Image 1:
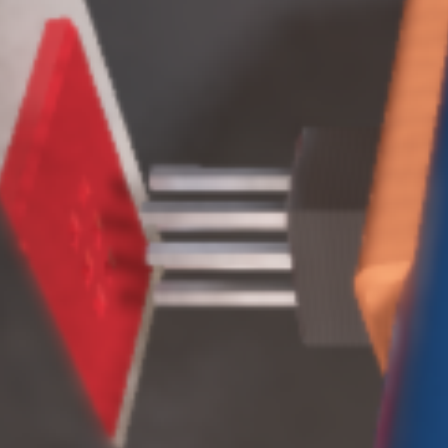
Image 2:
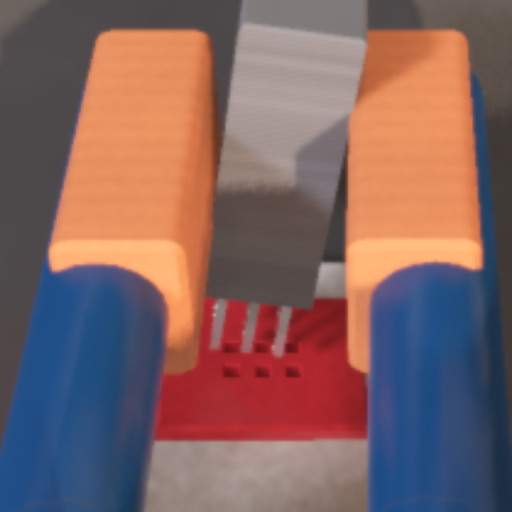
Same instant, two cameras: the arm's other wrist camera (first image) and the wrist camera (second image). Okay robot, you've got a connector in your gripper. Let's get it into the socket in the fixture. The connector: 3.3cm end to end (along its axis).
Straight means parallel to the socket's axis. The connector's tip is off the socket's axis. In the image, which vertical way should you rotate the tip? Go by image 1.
Down

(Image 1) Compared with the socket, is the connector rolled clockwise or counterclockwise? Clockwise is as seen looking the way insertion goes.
clockwise

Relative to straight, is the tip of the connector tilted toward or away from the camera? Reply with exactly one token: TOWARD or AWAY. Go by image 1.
TOWARD

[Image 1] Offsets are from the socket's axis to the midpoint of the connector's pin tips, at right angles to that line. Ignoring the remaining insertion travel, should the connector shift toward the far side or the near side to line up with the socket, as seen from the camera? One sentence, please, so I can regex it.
It should shift toward the far side.

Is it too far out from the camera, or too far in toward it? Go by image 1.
Too far in toward the camera, 1.5 mm.

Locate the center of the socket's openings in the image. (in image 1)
(92, 249)

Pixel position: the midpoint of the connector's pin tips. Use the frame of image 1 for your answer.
(153, 235)

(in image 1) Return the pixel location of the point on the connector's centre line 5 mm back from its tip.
(259, 236)

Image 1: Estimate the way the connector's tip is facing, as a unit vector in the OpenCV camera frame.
[-1.00, -0.01, -0.05]

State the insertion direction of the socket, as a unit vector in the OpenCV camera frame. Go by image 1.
[-1.00, 0.06, 0.01]

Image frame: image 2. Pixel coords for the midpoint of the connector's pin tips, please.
(247, 337)

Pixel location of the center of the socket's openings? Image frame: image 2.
(262, 358)

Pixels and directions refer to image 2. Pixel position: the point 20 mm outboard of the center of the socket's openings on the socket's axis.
(272, 180)

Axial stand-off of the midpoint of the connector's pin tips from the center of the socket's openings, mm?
3.4 mm

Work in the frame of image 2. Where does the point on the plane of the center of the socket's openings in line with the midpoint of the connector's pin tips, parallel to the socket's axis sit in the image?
(245, 364)

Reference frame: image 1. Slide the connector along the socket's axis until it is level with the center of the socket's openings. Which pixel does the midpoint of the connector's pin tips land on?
(82, 239)
